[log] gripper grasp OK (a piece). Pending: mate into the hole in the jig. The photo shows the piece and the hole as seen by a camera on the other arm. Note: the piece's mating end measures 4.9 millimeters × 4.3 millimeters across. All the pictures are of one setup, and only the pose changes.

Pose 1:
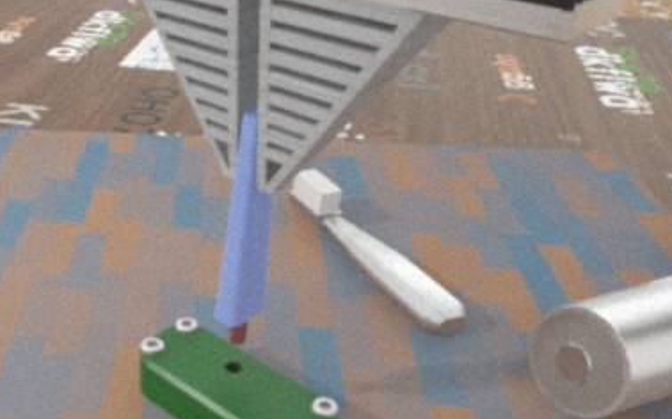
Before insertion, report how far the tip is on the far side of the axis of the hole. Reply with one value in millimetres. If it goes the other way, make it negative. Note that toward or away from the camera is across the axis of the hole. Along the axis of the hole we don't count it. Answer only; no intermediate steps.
0.0
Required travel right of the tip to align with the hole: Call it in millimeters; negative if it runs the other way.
0.0
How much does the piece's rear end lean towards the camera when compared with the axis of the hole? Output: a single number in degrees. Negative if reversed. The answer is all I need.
0
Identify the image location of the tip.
(236, 340)
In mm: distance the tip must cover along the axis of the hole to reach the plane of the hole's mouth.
9.7 mm

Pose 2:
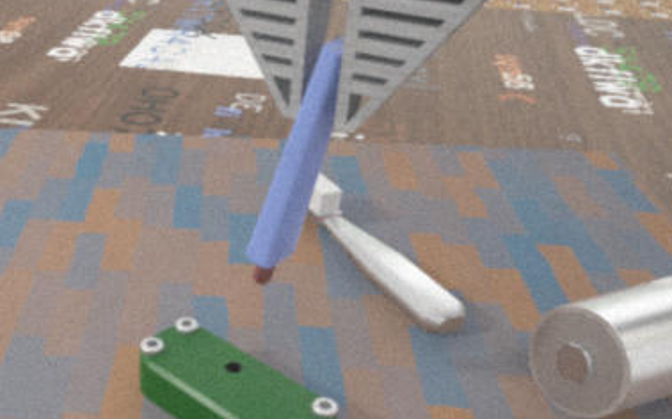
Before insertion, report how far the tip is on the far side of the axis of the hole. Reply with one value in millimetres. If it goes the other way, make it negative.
6.8
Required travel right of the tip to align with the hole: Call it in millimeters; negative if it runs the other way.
-4.6
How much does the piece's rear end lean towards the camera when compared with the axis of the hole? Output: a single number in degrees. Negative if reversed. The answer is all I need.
7
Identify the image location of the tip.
(261, 279)
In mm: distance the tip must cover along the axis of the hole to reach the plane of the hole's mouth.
25.9 mm

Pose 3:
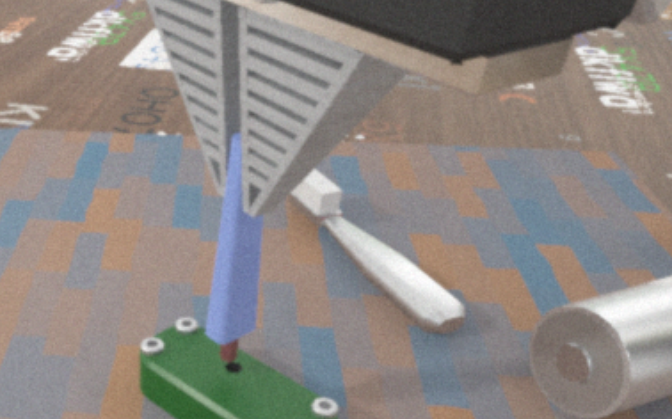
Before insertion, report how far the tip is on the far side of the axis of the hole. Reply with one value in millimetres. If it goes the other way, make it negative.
-1.9
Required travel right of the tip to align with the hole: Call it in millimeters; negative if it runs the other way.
1.8
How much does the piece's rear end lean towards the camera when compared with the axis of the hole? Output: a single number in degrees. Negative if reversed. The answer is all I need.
0
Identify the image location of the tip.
(228, 357)
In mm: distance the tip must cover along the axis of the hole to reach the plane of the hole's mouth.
5.0 mm

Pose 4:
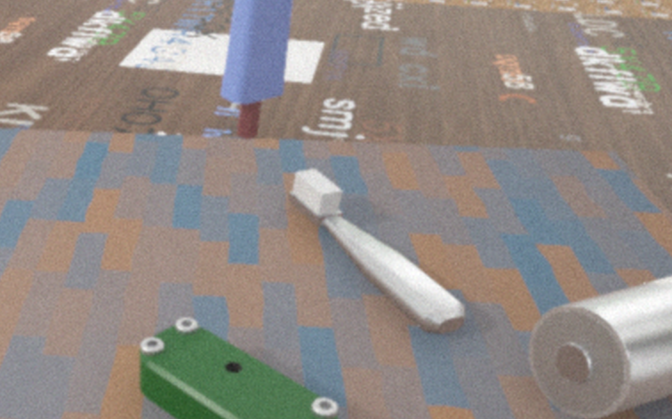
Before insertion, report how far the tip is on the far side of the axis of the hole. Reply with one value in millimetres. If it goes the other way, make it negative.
2.7
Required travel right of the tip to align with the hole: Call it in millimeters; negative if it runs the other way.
2.8
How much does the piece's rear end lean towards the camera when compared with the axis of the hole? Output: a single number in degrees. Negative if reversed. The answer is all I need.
1
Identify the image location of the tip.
(246, 135)
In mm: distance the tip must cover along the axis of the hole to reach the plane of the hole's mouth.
67.2 mm

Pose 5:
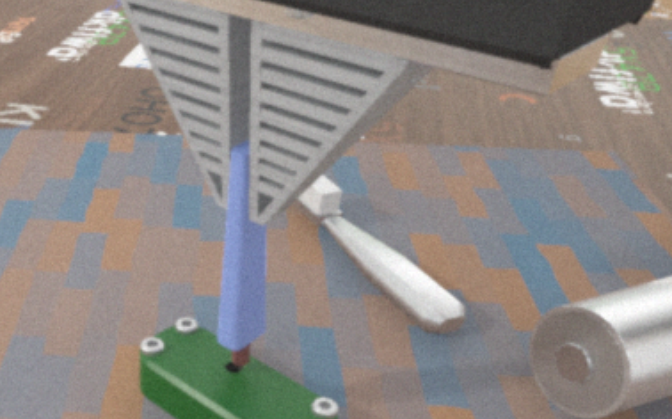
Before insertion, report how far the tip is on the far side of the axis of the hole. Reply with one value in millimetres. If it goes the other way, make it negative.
-0.3
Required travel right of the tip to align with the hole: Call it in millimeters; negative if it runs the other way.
-1.8
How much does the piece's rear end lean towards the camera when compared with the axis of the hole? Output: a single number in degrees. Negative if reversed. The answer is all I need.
2
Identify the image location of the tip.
(240, 361)
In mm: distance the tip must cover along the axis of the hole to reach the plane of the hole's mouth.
2.8 mm

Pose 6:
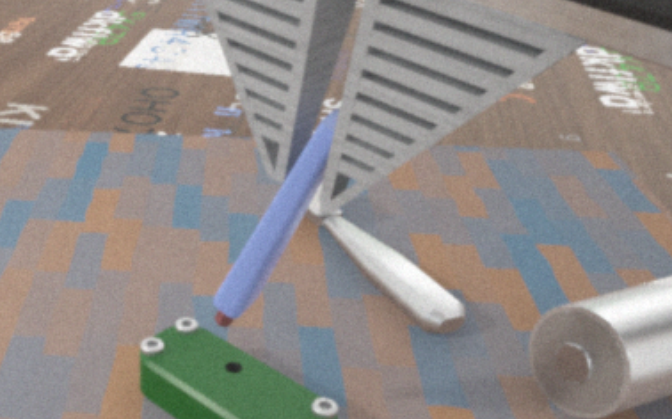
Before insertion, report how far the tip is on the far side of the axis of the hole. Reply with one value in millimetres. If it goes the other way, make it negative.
-5.5
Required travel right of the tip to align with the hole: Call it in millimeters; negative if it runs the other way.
4.2
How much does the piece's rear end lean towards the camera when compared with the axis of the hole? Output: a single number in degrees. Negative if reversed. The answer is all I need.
13
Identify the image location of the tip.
(222, 320)
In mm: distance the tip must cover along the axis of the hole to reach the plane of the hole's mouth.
19.9 mm
